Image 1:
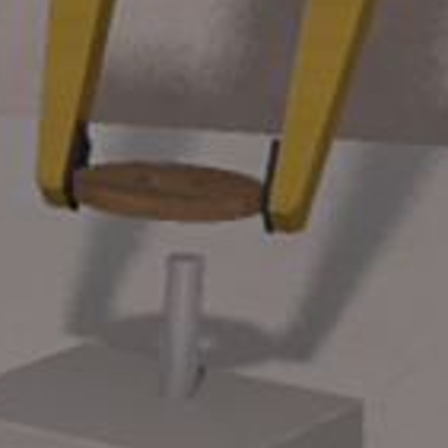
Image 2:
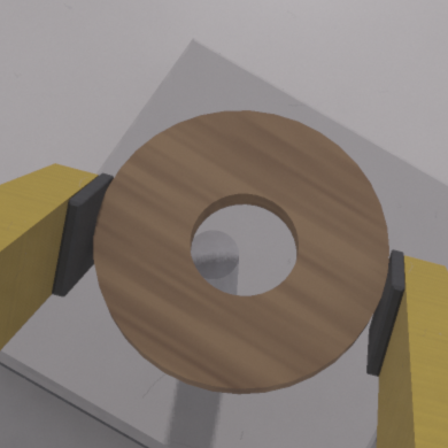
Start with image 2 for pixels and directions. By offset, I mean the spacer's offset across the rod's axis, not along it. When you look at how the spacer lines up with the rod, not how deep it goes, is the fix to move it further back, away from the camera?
Yes

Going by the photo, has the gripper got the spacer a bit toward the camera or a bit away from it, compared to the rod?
A bit toward the camera, 3.0 mm.

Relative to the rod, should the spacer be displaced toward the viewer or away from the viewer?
Away from the viewer

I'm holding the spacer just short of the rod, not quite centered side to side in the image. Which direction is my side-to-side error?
Rightward.

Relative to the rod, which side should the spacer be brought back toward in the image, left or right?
Left

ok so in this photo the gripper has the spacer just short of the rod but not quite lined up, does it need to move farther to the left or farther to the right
farther to the left
